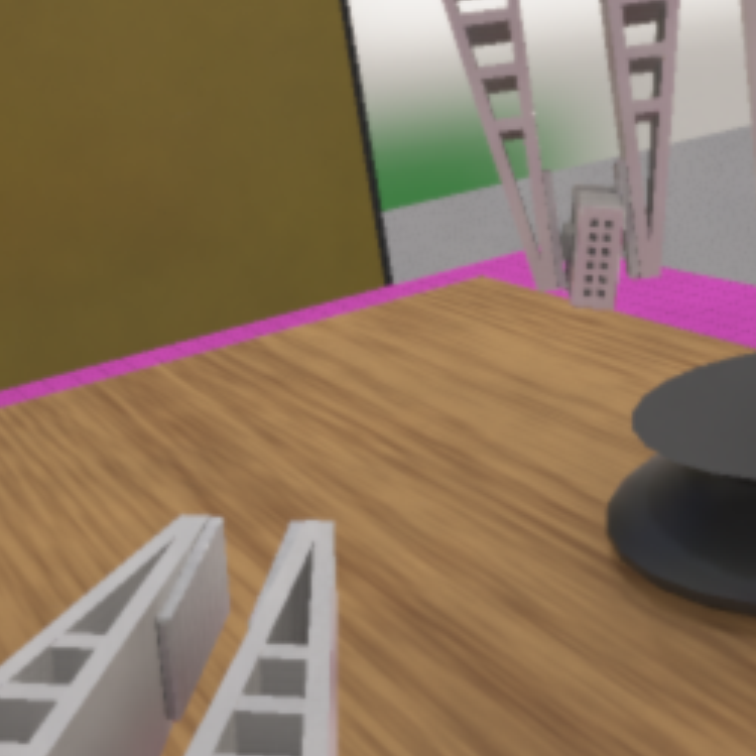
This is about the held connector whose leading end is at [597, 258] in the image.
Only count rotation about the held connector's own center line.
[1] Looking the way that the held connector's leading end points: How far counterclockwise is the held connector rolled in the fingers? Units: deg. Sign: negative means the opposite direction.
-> +13

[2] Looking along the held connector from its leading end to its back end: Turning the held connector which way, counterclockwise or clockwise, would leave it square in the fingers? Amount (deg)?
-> Counterclockwise, 13°

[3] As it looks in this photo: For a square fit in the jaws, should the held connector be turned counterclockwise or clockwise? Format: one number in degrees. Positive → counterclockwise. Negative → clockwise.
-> +13

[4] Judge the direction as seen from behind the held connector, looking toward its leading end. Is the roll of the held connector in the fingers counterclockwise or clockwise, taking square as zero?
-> Counterclockwise
